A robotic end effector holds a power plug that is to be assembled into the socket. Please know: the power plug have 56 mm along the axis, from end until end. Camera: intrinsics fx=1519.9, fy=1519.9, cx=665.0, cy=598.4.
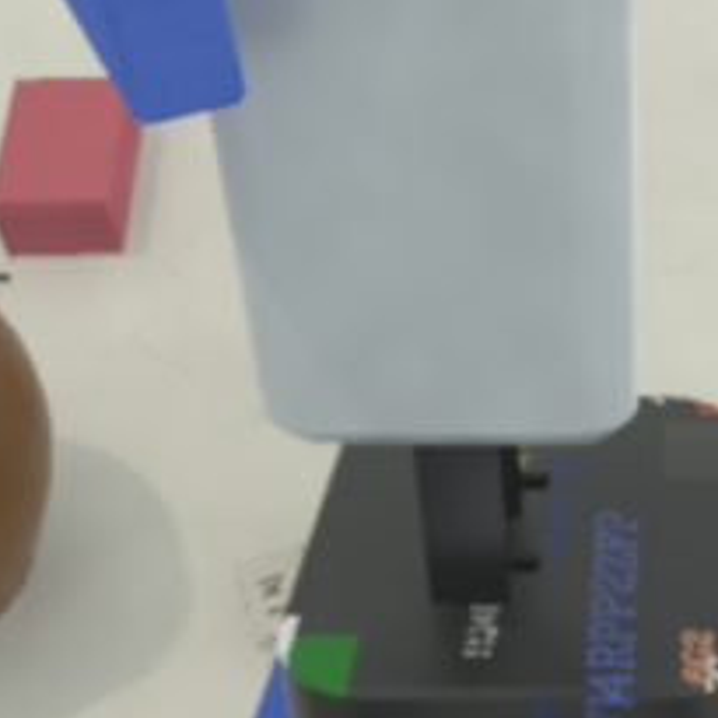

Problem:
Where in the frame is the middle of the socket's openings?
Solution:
(501, 520)
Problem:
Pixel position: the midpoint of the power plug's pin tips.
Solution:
(479, 557)
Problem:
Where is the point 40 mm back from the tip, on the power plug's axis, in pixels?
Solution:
(436, 75)
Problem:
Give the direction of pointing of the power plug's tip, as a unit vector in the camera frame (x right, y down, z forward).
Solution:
[0.00, 0.81, 0.59]
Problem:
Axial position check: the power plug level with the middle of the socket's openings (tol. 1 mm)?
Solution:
Yes
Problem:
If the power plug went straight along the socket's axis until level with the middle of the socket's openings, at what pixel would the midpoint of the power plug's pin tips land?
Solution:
(480, 561)
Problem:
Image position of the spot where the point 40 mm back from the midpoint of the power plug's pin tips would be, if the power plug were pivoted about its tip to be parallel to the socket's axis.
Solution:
(436, 76)
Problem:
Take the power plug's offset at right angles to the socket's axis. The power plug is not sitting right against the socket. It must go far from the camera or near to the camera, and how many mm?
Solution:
Far from the camera, by 6 mm.
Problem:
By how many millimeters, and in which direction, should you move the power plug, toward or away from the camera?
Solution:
6 mm away from the camera
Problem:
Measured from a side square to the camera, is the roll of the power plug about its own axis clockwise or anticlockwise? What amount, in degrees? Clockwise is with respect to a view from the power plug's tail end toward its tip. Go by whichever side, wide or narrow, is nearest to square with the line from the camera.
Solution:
Clockwise, 9°
